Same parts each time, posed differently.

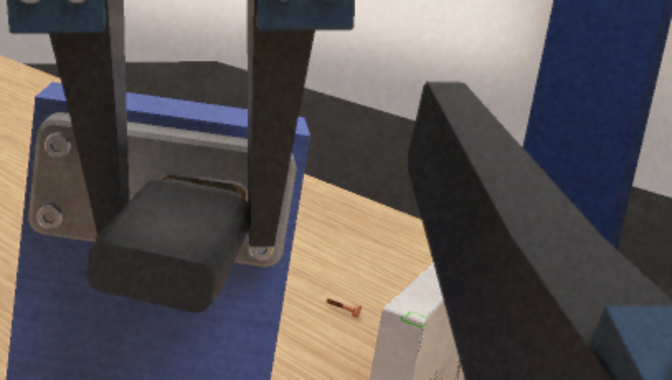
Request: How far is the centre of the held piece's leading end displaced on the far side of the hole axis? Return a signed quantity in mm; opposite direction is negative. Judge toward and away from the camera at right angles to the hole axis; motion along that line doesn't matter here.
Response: -0.1
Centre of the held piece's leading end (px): [201, 200]
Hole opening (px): [201, 196]
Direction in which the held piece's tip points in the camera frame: [0.21, -0.16, 0.96]

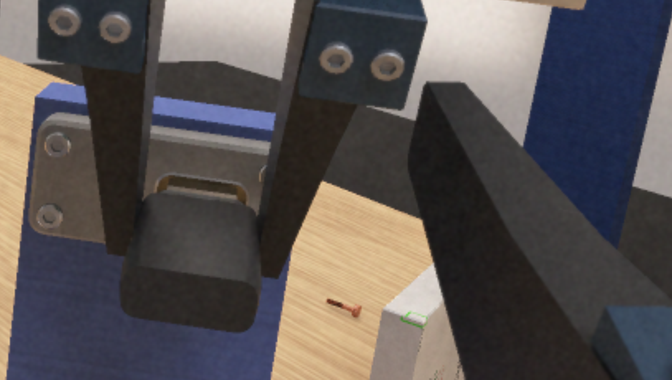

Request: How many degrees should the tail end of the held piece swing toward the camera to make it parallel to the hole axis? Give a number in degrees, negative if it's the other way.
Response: 0

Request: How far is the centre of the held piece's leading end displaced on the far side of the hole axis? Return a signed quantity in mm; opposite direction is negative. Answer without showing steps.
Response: 0.0
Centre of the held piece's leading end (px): [199, 210]
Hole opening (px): [201, 196]
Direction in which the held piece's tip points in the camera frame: [0.06, -0.18, 0.98]

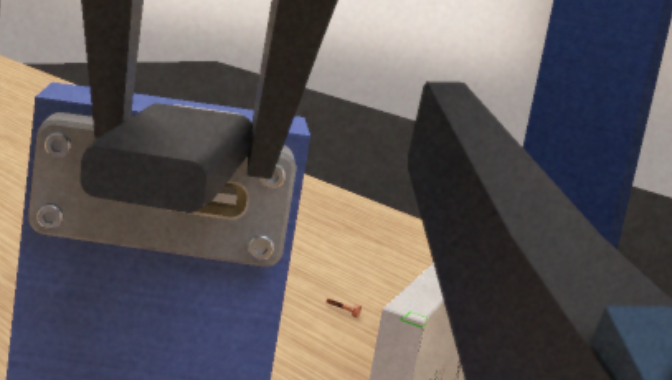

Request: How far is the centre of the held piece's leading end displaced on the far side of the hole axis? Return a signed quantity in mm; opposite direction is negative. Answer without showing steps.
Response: -17.5
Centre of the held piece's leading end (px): [204, 124]
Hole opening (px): [201, 196]
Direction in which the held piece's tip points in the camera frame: [0.25, -0.16, 0.95]

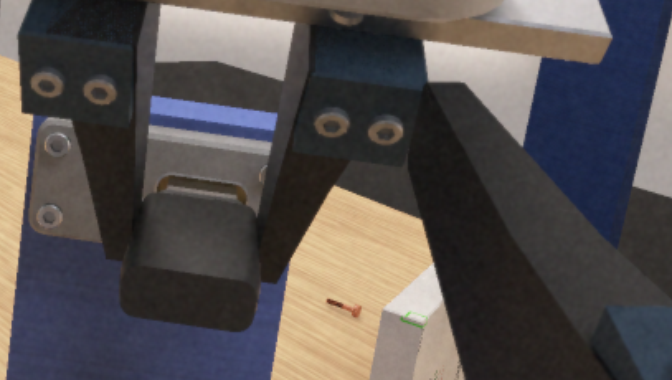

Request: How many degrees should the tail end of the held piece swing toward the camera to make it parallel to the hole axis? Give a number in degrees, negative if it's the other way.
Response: 0

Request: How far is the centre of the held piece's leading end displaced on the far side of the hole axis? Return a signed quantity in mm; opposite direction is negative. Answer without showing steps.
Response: 0.0
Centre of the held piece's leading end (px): [199, 209]
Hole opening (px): [201, 196]
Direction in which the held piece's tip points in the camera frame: [0.06, -0.18, 0.98]

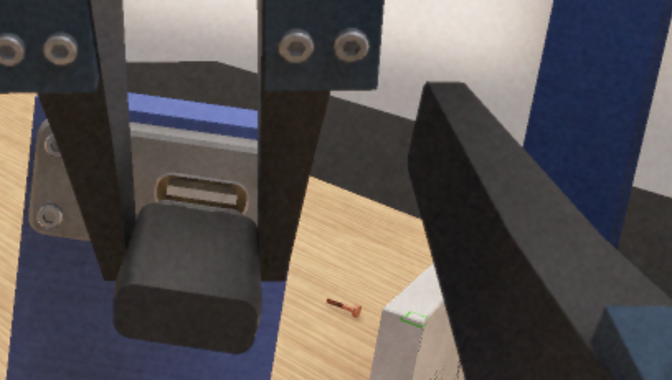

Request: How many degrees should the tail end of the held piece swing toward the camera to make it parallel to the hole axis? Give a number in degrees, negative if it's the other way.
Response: 0

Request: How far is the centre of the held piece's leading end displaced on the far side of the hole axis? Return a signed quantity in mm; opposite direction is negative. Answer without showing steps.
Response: 0.0
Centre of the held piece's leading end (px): [198, 221]
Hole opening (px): [201, 196]
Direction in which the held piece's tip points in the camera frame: [0.06, -0.18, 0.98]

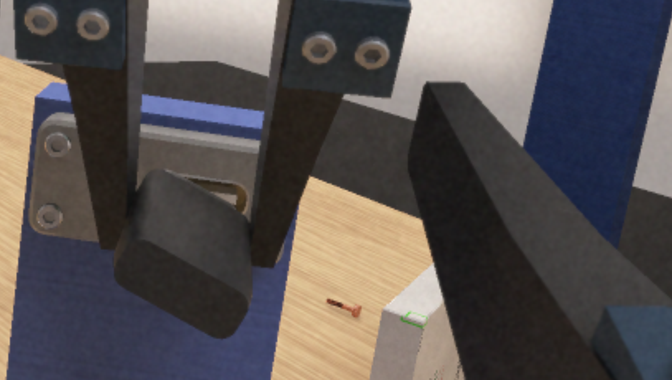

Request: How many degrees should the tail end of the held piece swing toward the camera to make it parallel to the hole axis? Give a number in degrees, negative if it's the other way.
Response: 0

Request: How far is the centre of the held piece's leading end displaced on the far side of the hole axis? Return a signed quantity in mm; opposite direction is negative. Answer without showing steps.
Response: -2.5
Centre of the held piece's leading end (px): [193, 201]
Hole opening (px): [201, 196]
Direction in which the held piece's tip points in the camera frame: [0.06, -0.18, 0.98]

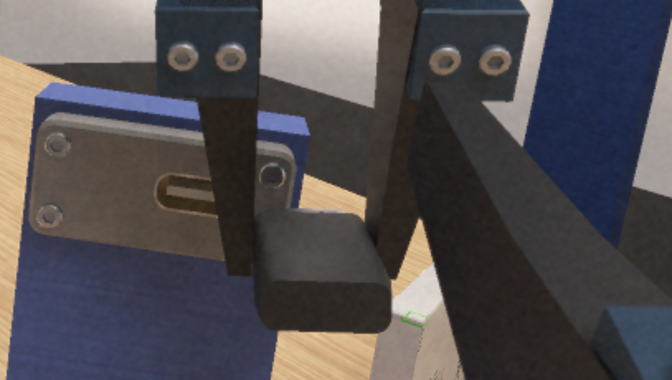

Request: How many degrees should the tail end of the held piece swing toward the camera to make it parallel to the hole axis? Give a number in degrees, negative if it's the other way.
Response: -2

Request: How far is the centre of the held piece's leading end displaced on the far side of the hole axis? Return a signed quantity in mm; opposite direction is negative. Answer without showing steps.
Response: +6.7
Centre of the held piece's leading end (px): [305, 224]
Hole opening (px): [201, 196]
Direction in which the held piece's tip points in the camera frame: [0.06, -0.15, 0.99]

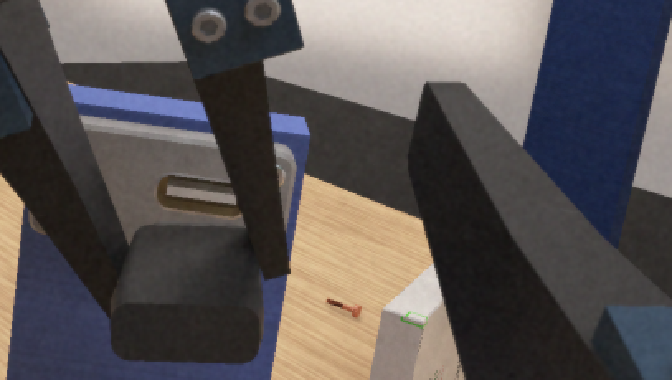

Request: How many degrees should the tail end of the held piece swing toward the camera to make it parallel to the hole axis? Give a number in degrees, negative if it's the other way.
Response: -3

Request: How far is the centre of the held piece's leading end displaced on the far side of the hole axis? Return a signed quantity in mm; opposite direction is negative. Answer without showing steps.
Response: +1.9
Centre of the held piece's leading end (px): [196, 239]
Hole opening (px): [201, 196]
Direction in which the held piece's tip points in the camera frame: [0.05, -0.13, 0.99]
